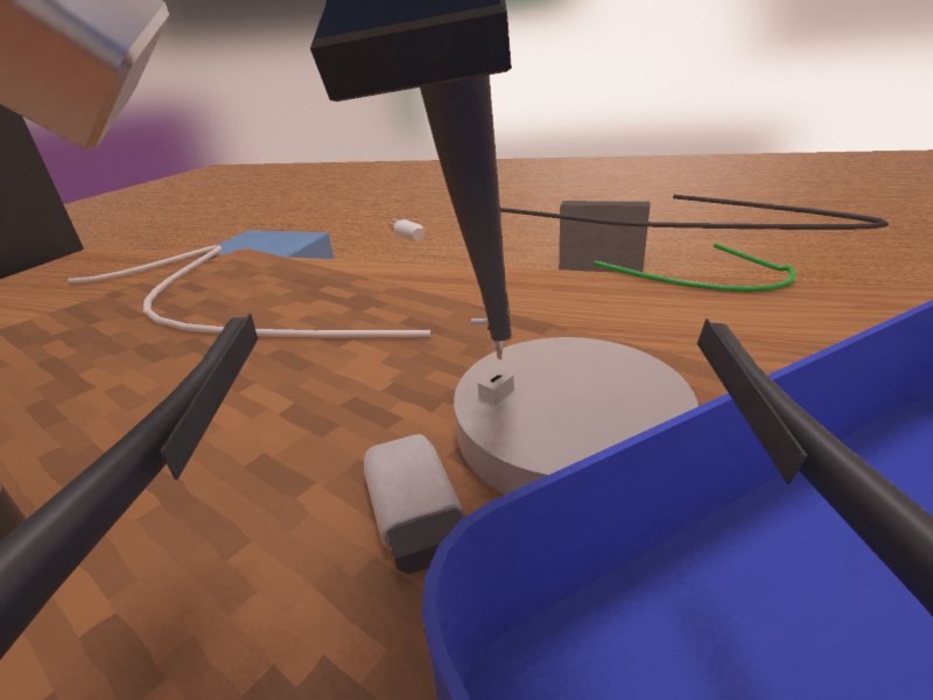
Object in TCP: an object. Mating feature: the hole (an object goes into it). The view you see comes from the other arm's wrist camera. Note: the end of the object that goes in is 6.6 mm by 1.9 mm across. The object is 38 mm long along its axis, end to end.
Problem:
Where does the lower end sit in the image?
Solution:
(500, 353)

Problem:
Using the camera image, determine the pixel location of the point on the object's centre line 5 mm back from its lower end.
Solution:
(498, 346)

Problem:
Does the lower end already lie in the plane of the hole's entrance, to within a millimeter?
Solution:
no

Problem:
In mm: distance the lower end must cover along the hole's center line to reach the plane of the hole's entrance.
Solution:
10 mm

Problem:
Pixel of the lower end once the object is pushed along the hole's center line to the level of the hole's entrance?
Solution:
(501, 374)

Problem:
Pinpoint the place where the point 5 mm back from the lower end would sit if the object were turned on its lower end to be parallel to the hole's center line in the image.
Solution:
(499, 342)

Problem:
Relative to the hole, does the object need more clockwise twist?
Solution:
Yes.

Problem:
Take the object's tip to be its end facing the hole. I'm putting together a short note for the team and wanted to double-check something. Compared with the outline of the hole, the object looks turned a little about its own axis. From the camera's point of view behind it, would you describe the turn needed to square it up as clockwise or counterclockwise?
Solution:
Clockwise

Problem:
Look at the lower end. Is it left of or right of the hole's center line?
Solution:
right

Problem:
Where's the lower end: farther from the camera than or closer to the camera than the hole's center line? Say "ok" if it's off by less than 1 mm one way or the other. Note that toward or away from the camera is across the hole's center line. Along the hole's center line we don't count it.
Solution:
farther

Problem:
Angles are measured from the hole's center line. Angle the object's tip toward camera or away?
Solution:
toward

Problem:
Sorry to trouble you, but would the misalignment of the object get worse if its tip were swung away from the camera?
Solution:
Yes
